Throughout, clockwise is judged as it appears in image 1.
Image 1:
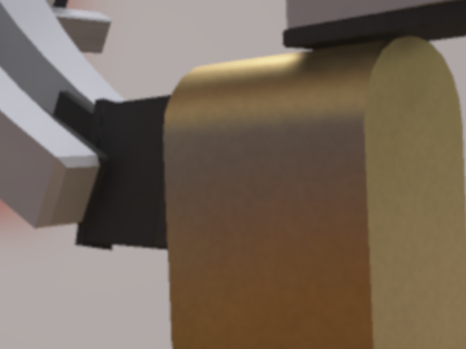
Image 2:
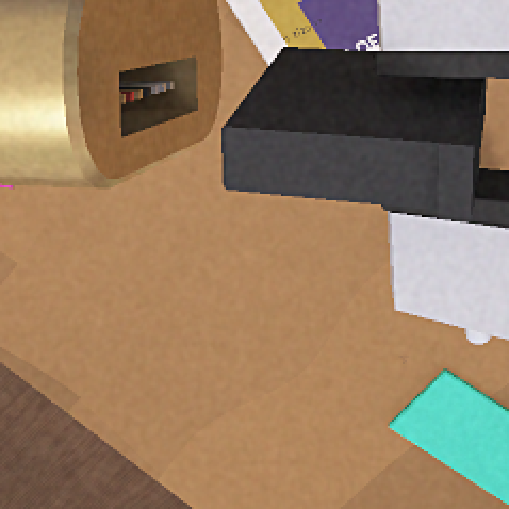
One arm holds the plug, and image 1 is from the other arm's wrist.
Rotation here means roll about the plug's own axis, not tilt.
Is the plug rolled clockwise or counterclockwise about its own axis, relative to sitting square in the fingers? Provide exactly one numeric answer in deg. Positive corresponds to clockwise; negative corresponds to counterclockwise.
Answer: 13.1
